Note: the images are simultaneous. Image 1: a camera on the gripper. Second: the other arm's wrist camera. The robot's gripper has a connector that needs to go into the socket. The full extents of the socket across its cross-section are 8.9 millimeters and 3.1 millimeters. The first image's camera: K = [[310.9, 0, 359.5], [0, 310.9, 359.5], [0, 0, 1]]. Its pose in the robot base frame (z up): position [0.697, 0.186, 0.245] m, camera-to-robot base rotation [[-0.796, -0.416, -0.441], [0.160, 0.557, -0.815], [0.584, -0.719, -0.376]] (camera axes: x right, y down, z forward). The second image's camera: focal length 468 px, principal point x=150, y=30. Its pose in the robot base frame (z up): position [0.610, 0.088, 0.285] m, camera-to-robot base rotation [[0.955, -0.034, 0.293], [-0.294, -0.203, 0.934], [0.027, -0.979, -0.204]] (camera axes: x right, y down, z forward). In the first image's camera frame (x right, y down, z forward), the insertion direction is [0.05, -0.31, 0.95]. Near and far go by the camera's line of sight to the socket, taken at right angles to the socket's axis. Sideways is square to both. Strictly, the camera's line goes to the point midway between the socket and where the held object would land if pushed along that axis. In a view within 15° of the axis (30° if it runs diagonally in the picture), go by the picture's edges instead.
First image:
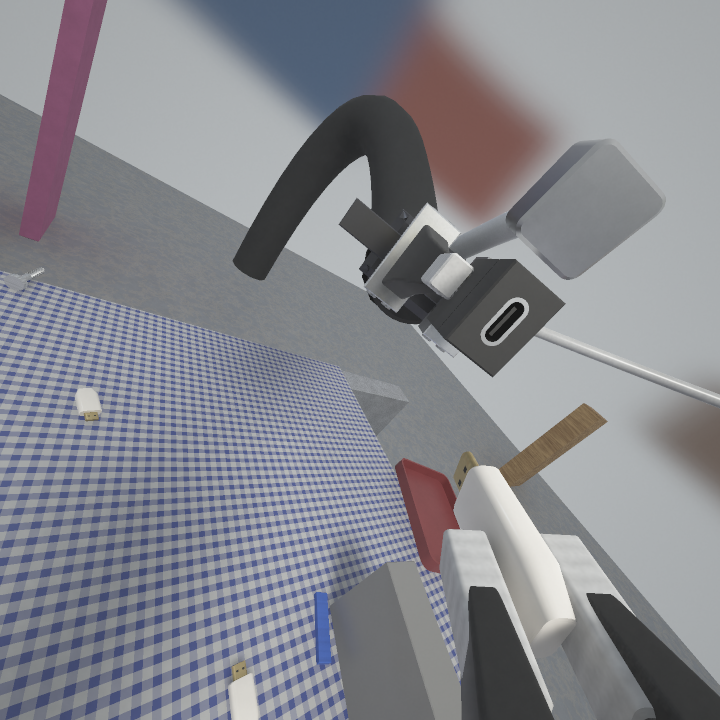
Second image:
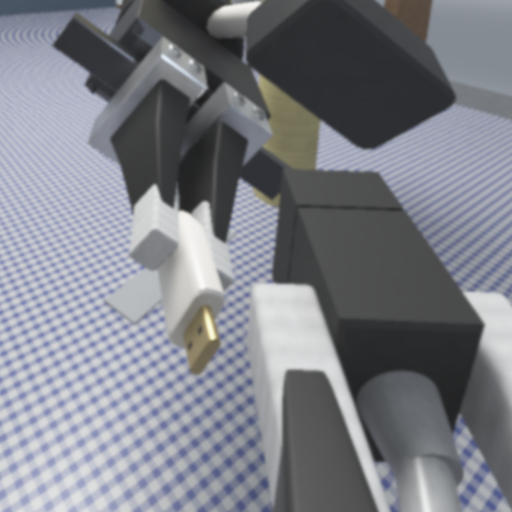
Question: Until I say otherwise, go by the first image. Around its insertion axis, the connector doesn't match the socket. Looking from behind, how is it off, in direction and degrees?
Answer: Counter-clockwise by 27°

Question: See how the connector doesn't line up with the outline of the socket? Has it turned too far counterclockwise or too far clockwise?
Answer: counterclockwise

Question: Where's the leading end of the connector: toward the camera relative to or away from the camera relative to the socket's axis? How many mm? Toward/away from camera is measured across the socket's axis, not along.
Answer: Away, 21.8 mm

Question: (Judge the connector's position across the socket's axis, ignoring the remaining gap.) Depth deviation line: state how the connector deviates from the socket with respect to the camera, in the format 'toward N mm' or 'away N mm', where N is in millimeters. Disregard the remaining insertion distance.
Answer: away 21.8 mm

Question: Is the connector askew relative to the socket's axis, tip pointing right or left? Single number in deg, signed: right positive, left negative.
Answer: -1

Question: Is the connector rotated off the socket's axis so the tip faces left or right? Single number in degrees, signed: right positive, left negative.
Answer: -1

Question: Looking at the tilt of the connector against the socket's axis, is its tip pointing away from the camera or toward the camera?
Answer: Toward

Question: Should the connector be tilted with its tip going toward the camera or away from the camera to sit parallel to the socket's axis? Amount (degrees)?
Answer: Away, 9°

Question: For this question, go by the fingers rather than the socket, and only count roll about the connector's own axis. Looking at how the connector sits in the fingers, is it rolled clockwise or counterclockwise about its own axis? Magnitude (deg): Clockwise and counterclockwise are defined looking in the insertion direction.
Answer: Clockwise, 10°
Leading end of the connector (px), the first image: x=462, y=465
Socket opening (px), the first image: x=504, y=322
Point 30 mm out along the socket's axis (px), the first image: x=623, y=381
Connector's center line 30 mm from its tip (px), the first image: x=544, y=628
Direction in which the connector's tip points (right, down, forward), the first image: [-0.06, -0.41, 0.91]
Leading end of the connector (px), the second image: x=205, y=358
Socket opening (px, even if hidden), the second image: x=321, y=224
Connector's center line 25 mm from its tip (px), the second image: x=180, y=248
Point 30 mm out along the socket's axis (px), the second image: x=277, y=122
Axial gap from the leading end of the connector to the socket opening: 0.6 mm
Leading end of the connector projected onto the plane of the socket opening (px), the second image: x=205, y=361
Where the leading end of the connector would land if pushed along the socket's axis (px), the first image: x=461, y=463

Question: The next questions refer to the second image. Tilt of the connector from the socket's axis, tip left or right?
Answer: Right

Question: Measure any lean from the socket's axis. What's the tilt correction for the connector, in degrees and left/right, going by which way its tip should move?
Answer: 9° left

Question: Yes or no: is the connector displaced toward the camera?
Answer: No

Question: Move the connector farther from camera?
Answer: No
